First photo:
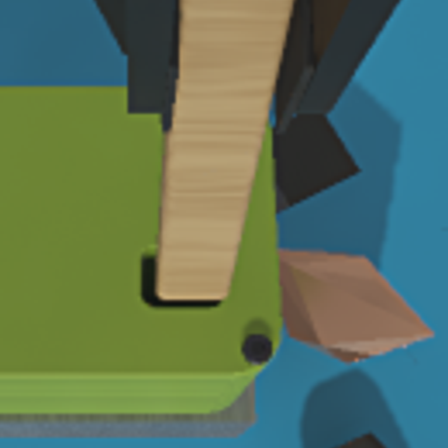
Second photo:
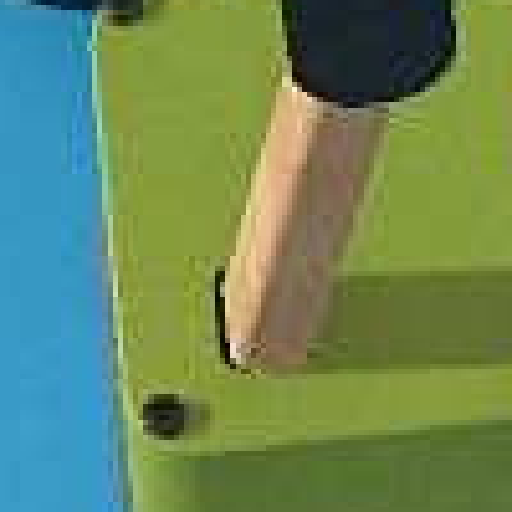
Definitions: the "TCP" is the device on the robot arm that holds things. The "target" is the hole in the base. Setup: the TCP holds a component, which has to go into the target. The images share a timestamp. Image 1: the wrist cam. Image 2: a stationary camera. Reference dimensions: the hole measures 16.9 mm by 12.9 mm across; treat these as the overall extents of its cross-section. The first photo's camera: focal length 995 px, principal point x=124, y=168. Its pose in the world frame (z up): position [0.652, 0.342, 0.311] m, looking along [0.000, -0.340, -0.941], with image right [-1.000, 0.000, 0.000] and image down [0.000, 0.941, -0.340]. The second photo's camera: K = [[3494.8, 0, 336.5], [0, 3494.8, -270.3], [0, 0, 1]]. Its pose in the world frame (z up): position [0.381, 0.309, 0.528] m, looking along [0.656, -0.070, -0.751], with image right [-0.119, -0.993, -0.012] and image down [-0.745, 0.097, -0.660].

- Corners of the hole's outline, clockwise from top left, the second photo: x=211, y=267, x=303, y=257, x=317, y=361, x=223, y=371
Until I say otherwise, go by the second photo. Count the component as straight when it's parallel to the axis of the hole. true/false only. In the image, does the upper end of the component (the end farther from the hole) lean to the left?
false
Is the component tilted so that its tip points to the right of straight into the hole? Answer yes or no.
no
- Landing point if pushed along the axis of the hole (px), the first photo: x=191, y=276
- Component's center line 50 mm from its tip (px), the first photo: x=210, y=144
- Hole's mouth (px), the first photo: x=182, y=276
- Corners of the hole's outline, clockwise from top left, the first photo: x=140, y=246, x=221, y=246, x=224, y=307, x=141, y=307
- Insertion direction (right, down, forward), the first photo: [0.00, 0.34, 0.94]
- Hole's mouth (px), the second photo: x=264, y=313
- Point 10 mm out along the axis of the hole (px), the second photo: x=262, y=274
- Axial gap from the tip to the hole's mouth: 1.2 mm
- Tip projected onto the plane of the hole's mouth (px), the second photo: x=265, y=326
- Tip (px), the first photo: x=192, y=275
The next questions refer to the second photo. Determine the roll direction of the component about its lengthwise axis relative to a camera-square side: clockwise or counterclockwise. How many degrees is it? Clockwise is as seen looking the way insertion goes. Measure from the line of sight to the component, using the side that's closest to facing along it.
Counterclockwise, 21 deg
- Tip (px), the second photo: x=265, y=321
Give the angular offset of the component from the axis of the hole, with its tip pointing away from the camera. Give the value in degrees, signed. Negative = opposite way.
-1
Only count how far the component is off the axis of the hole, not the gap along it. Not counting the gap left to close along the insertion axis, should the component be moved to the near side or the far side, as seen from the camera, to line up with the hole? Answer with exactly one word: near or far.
far
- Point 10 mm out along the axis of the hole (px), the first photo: x=184, y=264
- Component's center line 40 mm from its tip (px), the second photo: x=317, y=154
